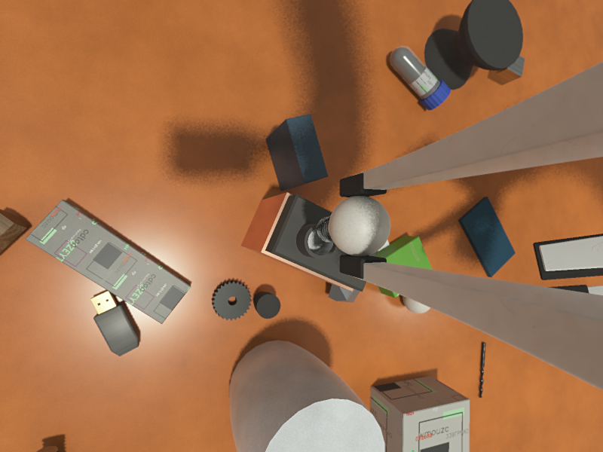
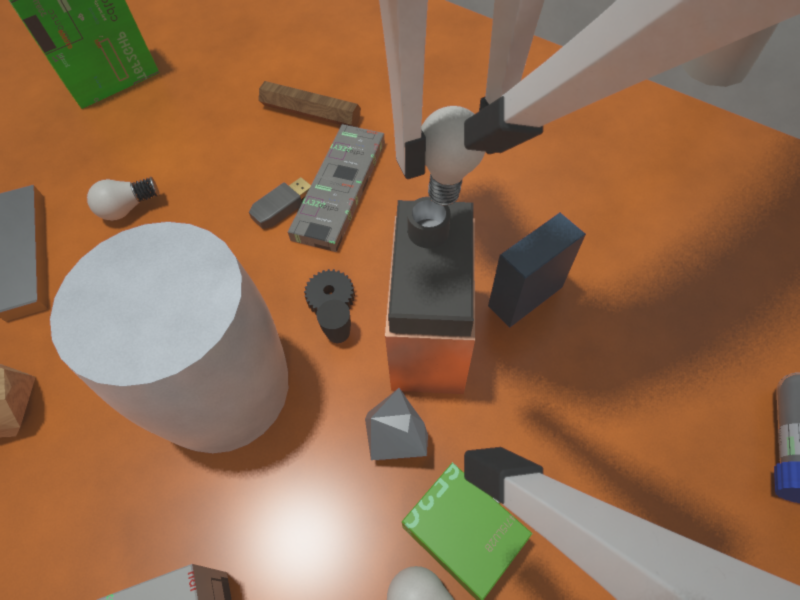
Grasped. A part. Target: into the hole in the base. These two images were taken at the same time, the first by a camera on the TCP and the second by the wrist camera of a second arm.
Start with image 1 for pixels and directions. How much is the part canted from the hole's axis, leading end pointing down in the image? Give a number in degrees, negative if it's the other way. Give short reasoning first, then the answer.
Leading end at (327, 229)
30 mm back along its center line: (358, 226)
If it were straight, that would be at (356, 230)
The difference has a component of 4.3 px up in the image
At about 2.27 px/mm, that's 4.3 / 2.27 = 1.9 mm
Its back end leans asin(1.9 / 30) = 4° that way, so its leading end points down in the image
Final answer: 4

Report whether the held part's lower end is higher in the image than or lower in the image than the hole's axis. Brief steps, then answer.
Leading end at (327, 229), hole at (320, 241)
Gap along the axis ≈ 9.8 mm
Pushed straight in, it lands at (320, 229)
Its miss has a component of 12.2 px up in the image
Scale that way ≈ 1.81 px/mm
Offset = 12.2 / 1.81 = 6.7 mm
Final answer: Higher

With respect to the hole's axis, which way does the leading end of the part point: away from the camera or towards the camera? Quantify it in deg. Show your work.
Leading end at (327, 229)
30 mm back along its center line: (358, 226)
If it were straight, that would be at (356, 230)
The difference has a component of 1.7 px away from the camera
At about 2.0 px/mm, that's 1.7 / 2.0 = 0.8 mm
Its back end leans asin(0.8 / 30) = 2° that way, so its leading end points towards the camera
Final answer: Towards, 2°
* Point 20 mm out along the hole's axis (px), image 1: (337, 243)
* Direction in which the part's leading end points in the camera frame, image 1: [-0.38, 0.06, 0.92]
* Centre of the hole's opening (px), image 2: (428, 213)
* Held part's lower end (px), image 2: (443, 193)
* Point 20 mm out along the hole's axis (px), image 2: (429, 182)
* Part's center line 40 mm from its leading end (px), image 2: (455, 123)
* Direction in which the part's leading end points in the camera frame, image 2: [-0.04, 0.49, 0.87]
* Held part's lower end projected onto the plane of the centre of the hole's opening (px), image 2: (442, 208)
